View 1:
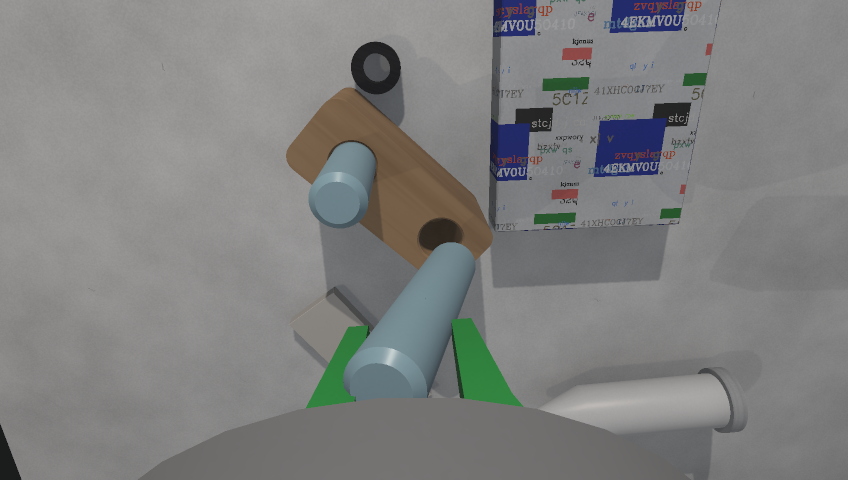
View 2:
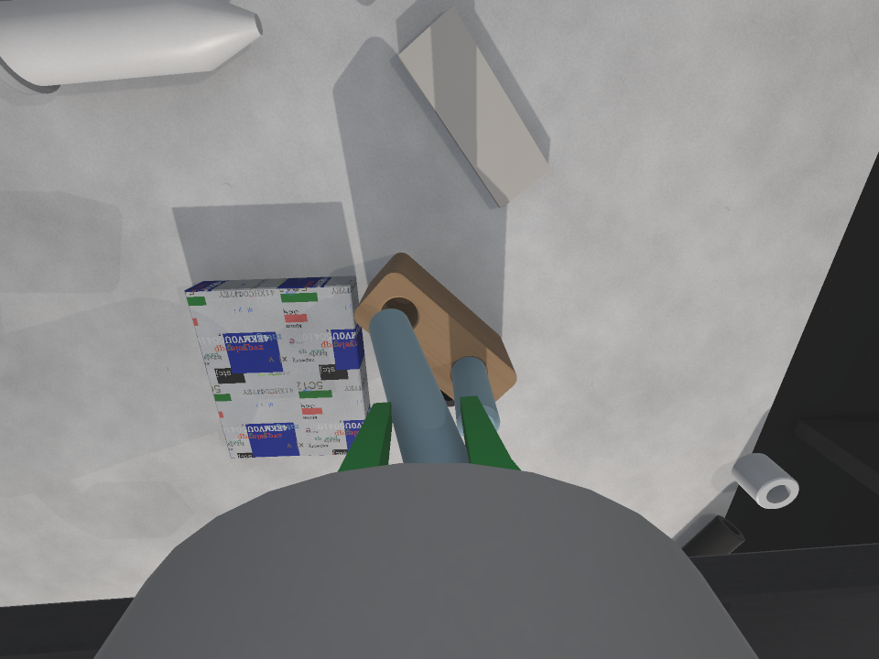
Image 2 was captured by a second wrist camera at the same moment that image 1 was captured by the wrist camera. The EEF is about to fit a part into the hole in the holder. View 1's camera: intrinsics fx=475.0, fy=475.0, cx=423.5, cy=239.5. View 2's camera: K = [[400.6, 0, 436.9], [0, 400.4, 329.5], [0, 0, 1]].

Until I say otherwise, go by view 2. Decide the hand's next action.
Swing the part's back end 16° left and 5° closer to the camera, pivoting on its tip. Shift the part 3.3 mm right and 1.3 mm farther from the camera. Then push it straight in.
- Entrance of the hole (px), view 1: (440, 239)
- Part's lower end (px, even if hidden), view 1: (453, 263)
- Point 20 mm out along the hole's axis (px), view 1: (445, 264)
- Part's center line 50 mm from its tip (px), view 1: (418, 326)
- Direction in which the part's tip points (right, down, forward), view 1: [0.21, -0.24, 0.95]
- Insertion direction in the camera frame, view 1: [-0.04, -0.39, 0.92]
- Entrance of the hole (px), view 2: (399, 315)
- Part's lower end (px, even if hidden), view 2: (388, 324)
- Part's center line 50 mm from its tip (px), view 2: (419, 413)
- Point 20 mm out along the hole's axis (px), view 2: (395, 334)
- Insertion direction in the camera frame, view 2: [-0.02, -0.38, 0.93]
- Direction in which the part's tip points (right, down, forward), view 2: [-0.27, -0.49, 0.83]
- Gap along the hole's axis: 15.0 mm
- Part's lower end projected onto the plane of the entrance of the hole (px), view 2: (392, 311)
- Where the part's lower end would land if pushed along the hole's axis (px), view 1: (448, 245)
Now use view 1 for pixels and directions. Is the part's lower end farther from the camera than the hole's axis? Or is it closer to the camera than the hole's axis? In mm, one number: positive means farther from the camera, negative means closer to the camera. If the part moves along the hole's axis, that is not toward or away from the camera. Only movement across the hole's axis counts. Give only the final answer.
2.6
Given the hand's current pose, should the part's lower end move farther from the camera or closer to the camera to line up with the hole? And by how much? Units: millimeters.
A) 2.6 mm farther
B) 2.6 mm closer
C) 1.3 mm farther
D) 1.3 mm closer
B
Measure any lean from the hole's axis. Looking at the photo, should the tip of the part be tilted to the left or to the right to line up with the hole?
To the left.
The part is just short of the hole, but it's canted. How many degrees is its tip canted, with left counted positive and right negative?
-13°
